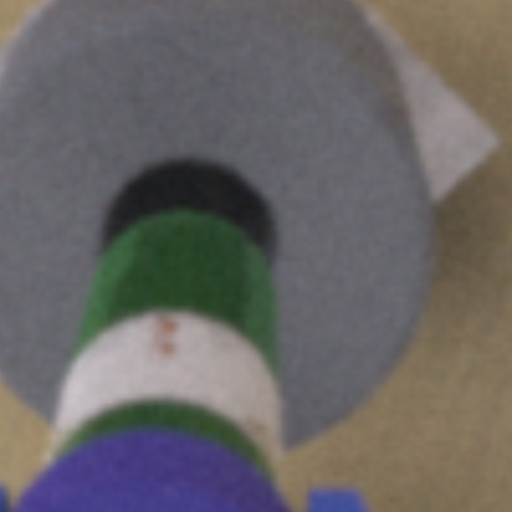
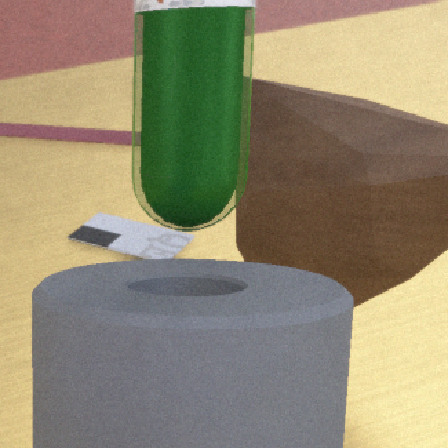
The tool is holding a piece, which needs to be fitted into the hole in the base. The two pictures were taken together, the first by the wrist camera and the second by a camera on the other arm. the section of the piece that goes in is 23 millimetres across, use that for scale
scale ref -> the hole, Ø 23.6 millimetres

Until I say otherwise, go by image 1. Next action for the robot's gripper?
It's lined up and straight, so push it straight in.
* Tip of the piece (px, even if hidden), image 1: (186, 276)
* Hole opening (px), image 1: (190, 246)
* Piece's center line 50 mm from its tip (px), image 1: (167, 441)
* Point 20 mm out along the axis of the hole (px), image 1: (184, 299)
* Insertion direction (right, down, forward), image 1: [0.01, -0.30, 0.95]
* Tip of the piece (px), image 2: (187, 229)
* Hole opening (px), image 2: (185, 284)
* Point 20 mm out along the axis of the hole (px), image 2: (188, 188)
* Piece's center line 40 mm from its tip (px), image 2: (193, 29)
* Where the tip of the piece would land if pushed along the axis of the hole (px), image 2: (185, 284)
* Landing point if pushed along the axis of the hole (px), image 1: (190, 246)
